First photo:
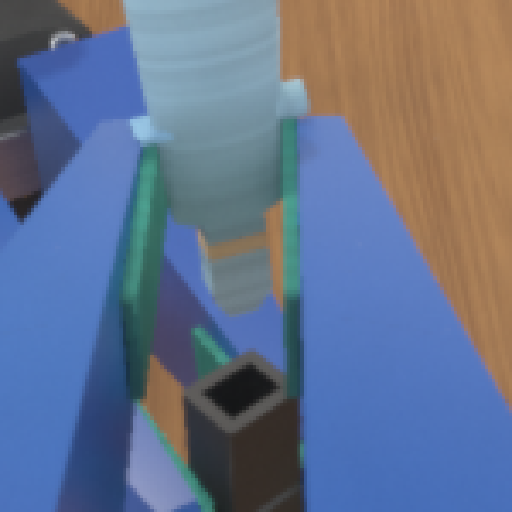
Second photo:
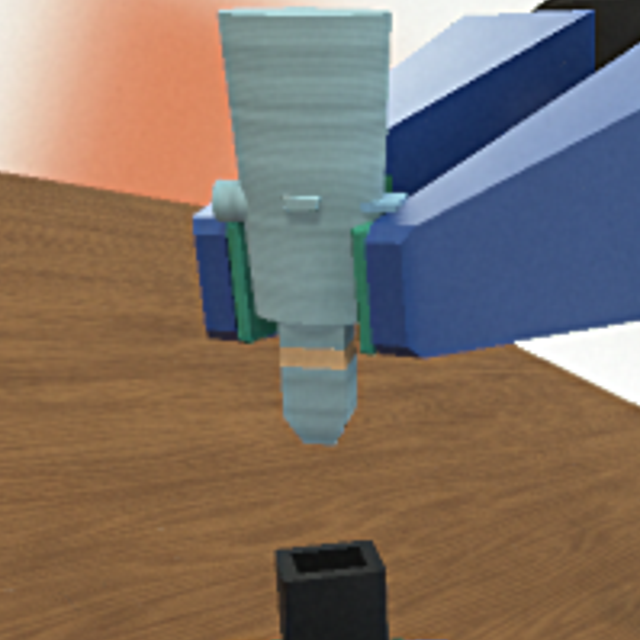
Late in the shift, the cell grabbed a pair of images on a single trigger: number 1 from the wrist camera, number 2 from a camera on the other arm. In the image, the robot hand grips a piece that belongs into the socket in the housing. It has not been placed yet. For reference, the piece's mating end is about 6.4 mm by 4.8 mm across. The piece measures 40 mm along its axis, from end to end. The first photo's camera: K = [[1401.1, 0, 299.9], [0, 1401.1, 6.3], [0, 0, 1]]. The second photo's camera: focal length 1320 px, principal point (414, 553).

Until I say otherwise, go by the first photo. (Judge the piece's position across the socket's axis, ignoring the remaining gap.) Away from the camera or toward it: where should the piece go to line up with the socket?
Away from it
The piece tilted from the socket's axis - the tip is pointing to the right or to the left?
Right
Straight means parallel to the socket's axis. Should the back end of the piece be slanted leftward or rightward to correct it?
It should be slanted rightward.
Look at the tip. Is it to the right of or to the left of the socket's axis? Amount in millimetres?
Right, 0.5 mm
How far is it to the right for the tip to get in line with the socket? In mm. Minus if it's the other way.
-0.5
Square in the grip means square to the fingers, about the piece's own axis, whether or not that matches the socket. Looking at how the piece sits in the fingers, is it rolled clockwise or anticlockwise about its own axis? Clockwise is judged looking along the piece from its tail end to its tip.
Anticlockwise
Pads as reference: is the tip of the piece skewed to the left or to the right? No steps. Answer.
Right
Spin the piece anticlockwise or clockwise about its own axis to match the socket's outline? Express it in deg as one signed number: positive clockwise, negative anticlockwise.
-23
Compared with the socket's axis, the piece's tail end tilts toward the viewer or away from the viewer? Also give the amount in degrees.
Away, 4°
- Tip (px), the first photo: (240, 307)
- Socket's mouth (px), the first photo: (241, 389)
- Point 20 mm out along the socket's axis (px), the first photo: (233, 247)
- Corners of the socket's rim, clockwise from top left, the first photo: (200, 392), (250, 361), (282, 387), (232, 419)
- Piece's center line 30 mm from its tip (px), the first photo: (210, 59)
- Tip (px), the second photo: (322, 439)
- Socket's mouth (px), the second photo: (329, 559)
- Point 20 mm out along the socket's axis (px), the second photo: (317, 371)
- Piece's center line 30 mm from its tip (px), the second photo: (309, 130)
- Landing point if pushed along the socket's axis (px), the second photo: (329, 556)
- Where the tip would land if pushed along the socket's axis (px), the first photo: (245, 395)
